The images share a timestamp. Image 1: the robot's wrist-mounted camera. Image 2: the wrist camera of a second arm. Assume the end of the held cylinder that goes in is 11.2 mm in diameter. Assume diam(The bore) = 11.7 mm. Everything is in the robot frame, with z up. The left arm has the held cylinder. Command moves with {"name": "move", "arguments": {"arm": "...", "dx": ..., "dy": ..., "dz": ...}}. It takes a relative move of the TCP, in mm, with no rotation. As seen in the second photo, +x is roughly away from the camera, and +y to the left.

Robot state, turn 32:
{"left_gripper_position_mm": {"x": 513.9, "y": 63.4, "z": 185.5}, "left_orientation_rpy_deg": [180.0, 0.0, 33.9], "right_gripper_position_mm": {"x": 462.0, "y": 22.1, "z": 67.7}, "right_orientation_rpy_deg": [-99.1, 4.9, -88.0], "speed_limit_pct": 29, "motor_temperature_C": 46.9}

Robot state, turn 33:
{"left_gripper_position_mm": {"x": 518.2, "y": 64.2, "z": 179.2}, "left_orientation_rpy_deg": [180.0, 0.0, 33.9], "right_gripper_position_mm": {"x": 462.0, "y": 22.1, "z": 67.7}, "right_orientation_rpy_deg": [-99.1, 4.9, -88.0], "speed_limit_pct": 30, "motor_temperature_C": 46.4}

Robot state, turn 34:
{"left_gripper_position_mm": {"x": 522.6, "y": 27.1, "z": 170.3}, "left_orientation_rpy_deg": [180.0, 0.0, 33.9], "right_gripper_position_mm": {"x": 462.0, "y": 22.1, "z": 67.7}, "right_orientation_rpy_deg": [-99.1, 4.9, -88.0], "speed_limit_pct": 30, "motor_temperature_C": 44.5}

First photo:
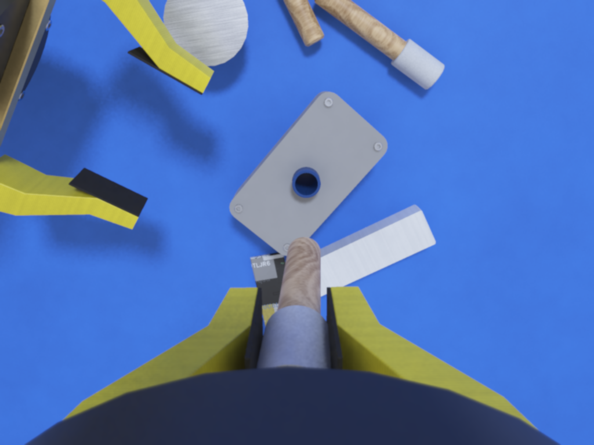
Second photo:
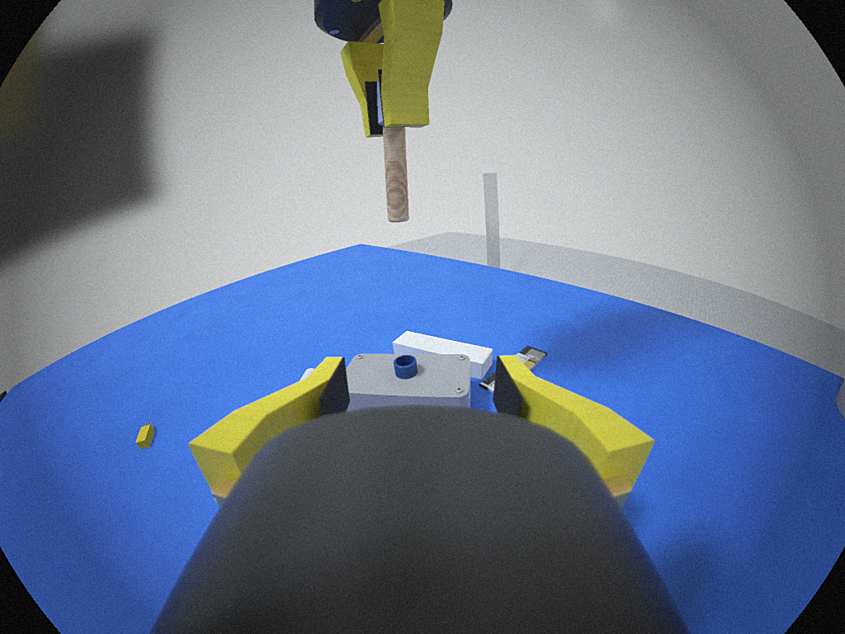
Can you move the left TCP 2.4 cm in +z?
{"name": "move", "arguments": {"arm": "left", "dx": 0.0, "dy": 0.0, "dz": 24.0}}

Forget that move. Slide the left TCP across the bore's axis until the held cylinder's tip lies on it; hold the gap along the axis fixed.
{"name": "move", "arguments": {"arm": "left", "dx": -1.3, "dy": 6.6, "dz": 0.0}}
